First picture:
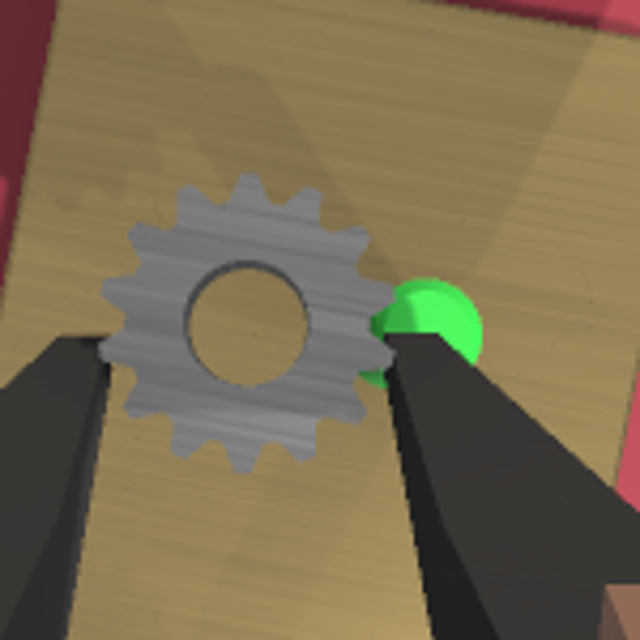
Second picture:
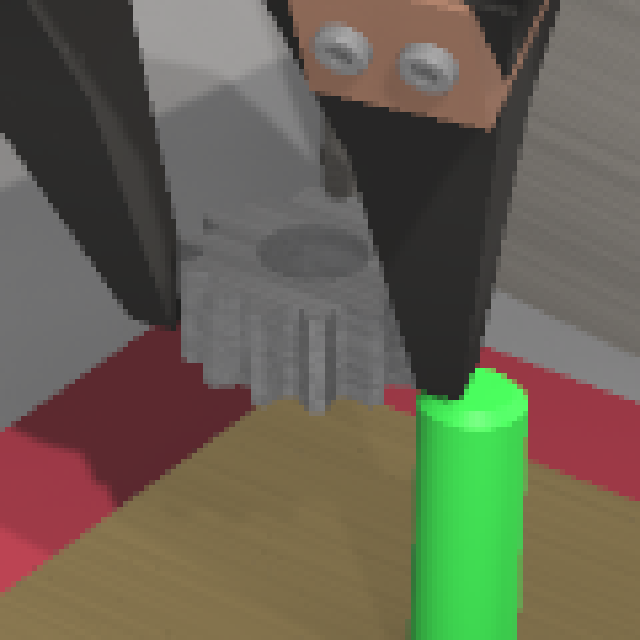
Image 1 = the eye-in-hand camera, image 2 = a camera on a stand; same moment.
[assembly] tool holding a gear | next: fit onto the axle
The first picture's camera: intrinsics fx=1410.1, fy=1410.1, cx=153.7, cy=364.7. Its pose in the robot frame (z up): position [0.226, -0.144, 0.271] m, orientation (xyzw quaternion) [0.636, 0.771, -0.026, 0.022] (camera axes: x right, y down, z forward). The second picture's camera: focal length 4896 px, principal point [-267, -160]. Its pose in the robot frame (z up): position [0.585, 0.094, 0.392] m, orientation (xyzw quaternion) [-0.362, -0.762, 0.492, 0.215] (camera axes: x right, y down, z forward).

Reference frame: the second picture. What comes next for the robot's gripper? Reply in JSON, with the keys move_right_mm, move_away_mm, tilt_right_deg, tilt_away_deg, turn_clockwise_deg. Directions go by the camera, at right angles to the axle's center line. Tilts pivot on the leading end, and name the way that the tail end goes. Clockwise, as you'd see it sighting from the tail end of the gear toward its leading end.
{"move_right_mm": 16.2, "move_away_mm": -7.0, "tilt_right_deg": 1, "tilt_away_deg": 0, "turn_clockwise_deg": 0}
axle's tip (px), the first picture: [427, 333]
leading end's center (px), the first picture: [248, 327]
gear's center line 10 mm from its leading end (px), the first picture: [246, 323]
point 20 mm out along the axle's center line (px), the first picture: [457, 325]
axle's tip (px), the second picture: [473, 389]
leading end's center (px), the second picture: [313, 342]
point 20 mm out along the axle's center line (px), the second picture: [480, 215]
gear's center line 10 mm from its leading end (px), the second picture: [313, 257]
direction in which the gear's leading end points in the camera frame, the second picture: [0.05, 0.91, 0.41]
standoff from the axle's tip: 0.4 mm
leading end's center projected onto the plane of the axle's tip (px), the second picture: [313, 345]
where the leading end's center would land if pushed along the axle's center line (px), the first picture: [248, 327]
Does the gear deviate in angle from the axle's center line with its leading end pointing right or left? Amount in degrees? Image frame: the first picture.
1° right
